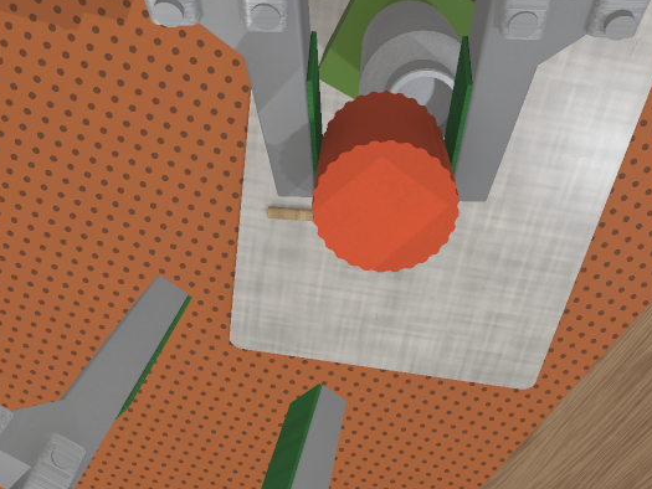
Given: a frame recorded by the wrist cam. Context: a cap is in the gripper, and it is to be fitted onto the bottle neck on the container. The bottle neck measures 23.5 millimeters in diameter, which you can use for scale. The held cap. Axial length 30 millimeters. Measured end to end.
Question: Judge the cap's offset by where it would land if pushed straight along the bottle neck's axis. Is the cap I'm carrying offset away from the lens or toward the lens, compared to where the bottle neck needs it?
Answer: It's offset toward the lens.
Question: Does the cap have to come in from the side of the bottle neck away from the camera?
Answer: No
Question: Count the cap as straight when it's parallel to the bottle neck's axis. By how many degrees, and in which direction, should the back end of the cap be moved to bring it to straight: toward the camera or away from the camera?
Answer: 3°, toward the camera
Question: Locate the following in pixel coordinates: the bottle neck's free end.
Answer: (424,111)
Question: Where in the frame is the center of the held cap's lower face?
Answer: (382,151)
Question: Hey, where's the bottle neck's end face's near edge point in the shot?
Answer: (419,71)
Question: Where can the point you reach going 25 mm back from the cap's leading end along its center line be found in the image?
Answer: (384,199)
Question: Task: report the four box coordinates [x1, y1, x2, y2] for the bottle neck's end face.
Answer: [385, 70, 464, 149]
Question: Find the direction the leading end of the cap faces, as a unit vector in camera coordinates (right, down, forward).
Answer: [0.00, -0.53, 0.85]
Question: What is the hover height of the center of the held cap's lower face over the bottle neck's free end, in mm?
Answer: 38 mm
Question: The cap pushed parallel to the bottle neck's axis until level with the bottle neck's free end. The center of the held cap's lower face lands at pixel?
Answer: (380,107)
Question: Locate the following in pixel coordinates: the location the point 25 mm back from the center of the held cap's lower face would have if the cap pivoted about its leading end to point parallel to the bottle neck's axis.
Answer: (384,193)
